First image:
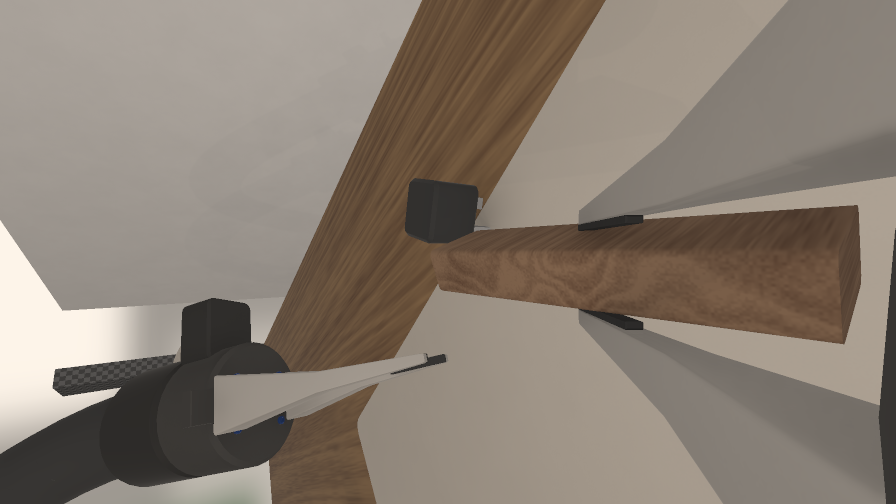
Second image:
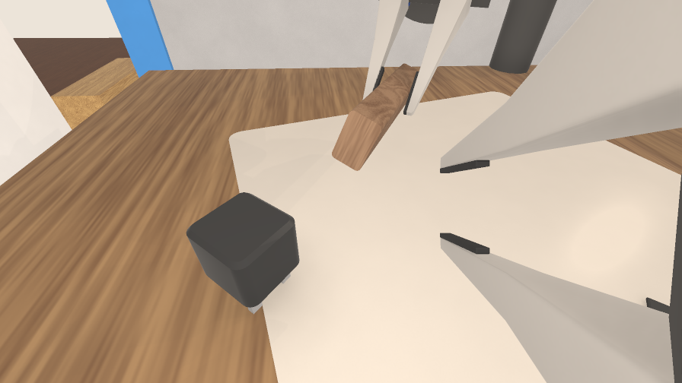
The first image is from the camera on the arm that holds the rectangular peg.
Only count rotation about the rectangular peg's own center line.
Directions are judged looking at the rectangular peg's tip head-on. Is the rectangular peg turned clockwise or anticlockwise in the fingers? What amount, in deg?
20° clockwise
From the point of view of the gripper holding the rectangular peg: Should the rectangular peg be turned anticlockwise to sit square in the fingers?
no
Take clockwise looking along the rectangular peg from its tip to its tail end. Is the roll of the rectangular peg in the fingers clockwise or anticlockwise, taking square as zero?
clockwise
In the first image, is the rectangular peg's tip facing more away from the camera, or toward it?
away
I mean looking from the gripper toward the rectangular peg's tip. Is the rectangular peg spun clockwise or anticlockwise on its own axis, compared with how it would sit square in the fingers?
anticlockwise
